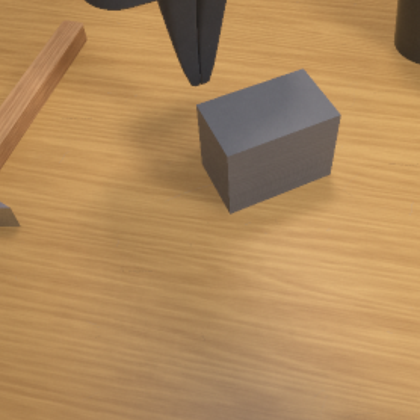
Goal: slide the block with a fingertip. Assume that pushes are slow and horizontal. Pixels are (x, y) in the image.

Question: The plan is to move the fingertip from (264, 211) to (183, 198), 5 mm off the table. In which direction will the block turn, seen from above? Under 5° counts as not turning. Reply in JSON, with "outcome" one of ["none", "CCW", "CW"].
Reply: {"outcome": "CW"}
